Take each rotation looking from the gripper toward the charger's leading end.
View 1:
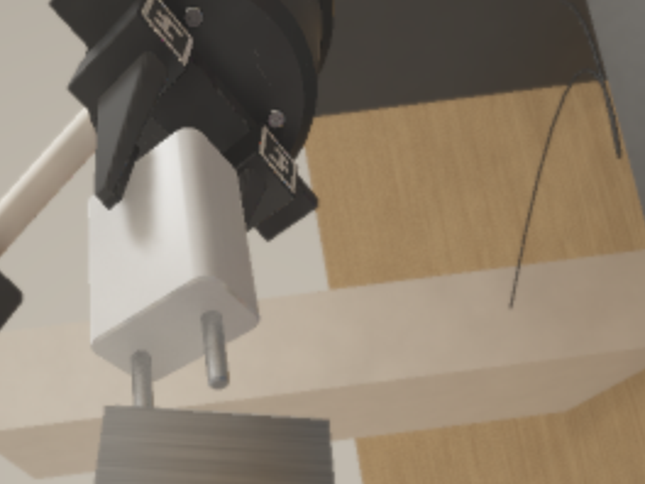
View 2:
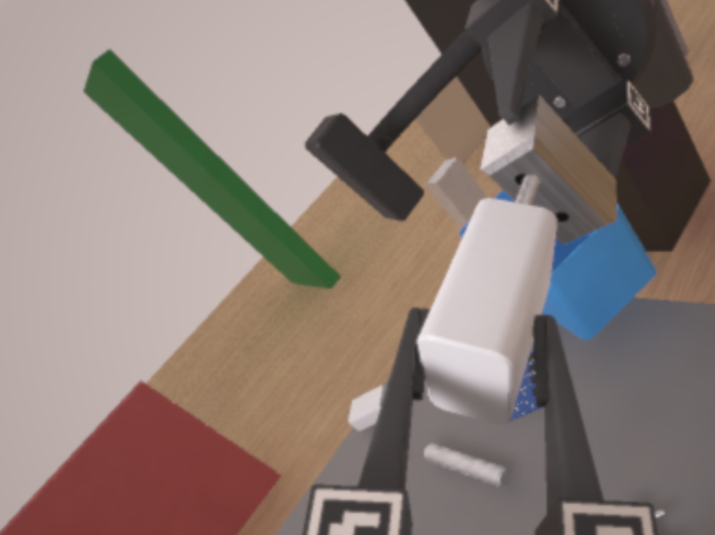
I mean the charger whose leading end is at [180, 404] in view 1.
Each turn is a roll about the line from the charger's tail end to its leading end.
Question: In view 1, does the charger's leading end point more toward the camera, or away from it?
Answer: toward
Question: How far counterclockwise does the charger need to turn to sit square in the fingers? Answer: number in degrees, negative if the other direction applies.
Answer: -5.7
